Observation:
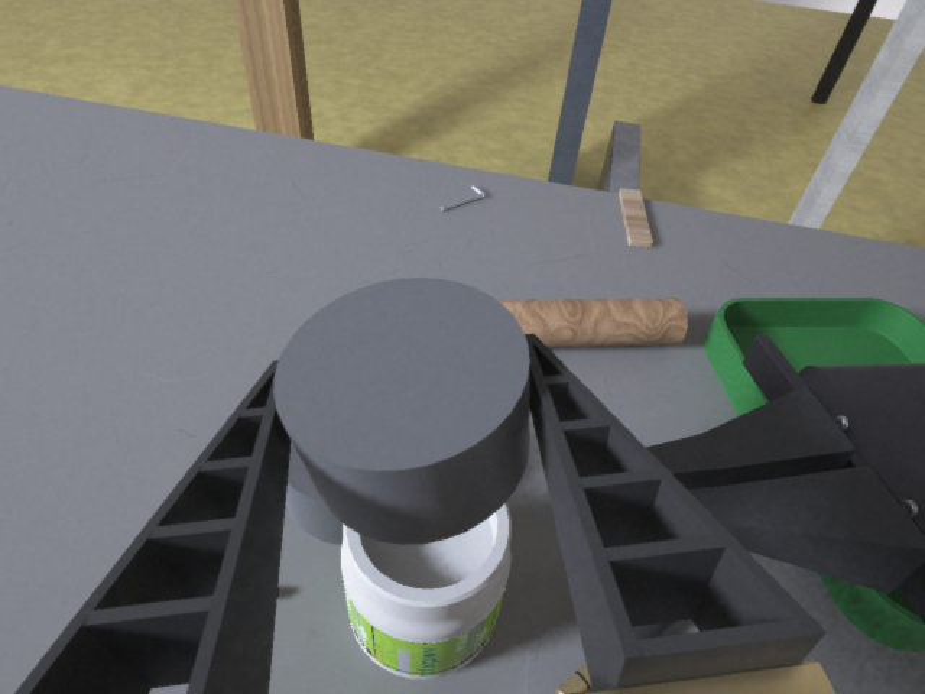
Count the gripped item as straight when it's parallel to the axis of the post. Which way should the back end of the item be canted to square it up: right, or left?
It should be canted right.
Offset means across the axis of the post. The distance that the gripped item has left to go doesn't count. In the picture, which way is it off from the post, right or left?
left
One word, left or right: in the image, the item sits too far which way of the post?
left
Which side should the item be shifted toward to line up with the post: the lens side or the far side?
the lens side
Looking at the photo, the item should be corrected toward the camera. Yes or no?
Yes
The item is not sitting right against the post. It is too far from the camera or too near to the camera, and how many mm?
Too far from the camera, by 1.0 mm.
